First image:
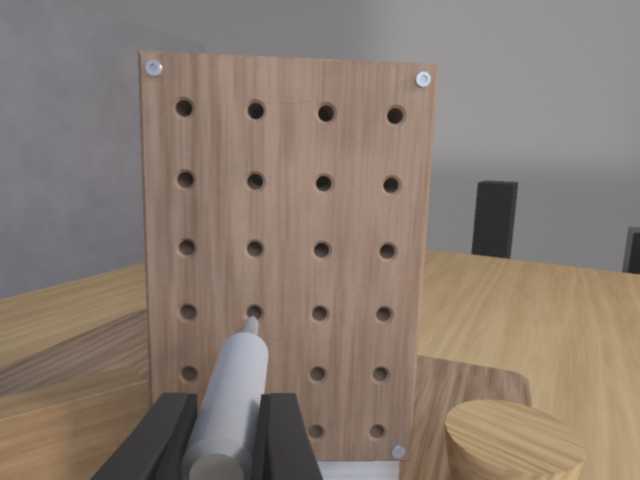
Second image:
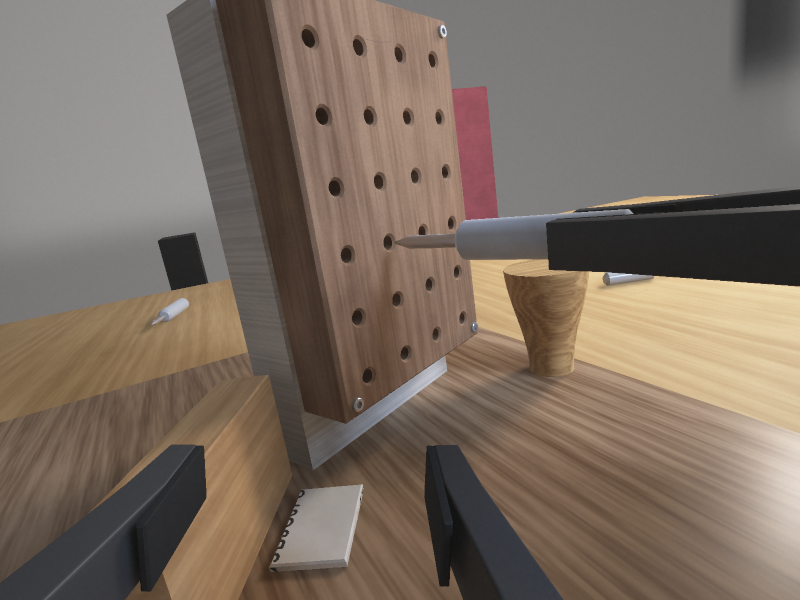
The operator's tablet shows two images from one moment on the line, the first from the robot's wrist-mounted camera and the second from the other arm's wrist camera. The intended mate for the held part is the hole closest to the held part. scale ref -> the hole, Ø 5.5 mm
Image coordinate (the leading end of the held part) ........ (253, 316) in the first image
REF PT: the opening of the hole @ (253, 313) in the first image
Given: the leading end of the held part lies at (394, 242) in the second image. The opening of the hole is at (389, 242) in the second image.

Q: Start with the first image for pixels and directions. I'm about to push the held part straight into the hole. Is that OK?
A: Yes. It's lined up and straight, so guide it straight in.
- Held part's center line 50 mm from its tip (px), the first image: (237, 384)
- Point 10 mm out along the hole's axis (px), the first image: (251, 323)
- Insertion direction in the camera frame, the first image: [-0.06, -0.18, 0.98]
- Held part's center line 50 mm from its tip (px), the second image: (515, 238)
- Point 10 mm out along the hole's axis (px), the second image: (409, 241)
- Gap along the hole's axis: 0.0028 m
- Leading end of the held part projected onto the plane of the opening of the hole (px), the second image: (389, 243)
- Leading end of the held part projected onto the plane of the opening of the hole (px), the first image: (253, 314)
